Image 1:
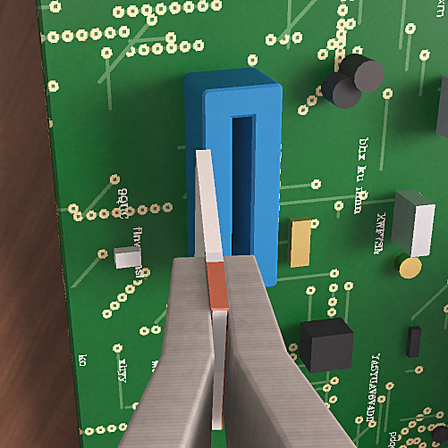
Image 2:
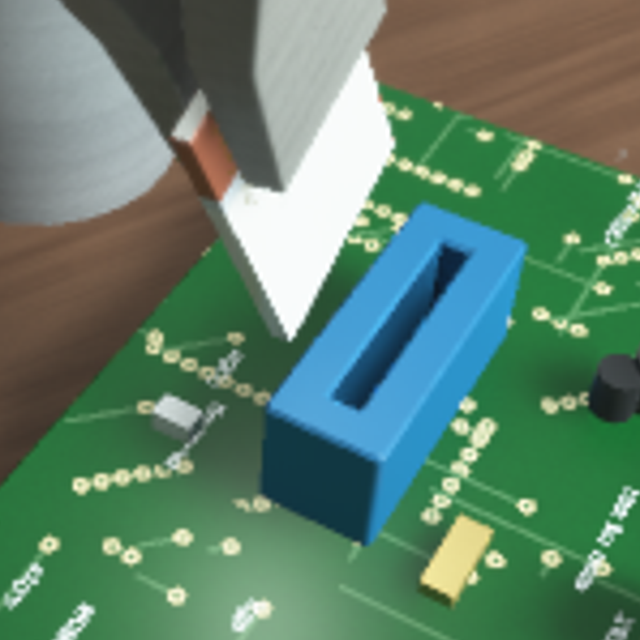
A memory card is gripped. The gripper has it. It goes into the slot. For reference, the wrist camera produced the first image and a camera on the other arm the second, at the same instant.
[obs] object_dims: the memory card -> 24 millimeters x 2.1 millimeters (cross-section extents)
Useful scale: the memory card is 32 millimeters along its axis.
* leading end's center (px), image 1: [201, 214]
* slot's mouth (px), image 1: [242, 195]
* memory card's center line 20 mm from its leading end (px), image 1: [210, 307]
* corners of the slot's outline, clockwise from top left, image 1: [232, 118], [253, 117], [250, 265], [232, 267]
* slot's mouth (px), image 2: [403, 319]
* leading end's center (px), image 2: [335, 238]
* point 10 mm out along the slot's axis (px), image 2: [414, 247]
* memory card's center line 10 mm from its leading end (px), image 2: [311, 180]
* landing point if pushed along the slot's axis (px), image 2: [330, 287]
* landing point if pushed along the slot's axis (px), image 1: [192, 199]

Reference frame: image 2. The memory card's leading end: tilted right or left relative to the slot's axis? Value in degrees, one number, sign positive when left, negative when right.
-15

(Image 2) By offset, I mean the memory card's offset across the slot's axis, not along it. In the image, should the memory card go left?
No

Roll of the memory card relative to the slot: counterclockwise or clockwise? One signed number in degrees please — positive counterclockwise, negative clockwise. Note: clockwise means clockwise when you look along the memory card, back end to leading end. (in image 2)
1

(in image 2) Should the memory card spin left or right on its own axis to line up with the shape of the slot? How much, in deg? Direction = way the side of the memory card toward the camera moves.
1 deg left

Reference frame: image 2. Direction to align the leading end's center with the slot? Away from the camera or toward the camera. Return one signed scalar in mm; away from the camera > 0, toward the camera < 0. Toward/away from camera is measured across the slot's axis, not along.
-3.1

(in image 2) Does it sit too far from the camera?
Yes.

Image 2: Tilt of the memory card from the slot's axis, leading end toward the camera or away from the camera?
away

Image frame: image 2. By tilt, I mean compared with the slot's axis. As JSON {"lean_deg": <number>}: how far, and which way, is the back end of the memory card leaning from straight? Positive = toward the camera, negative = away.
{"lean_deg": 15}

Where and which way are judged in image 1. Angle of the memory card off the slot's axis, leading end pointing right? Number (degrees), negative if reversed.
8

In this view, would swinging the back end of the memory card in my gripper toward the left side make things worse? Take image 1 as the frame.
Yes
